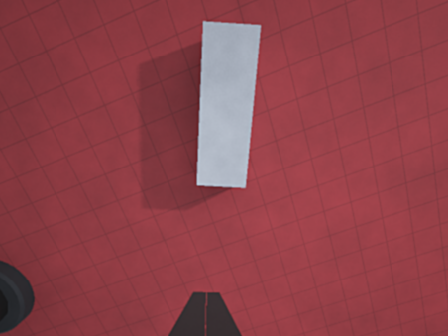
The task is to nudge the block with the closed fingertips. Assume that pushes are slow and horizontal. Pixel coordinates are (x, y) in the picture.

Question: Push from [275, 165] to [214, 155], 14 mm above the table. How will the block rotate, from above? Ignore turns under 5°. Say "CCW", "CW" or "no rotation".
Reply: CW
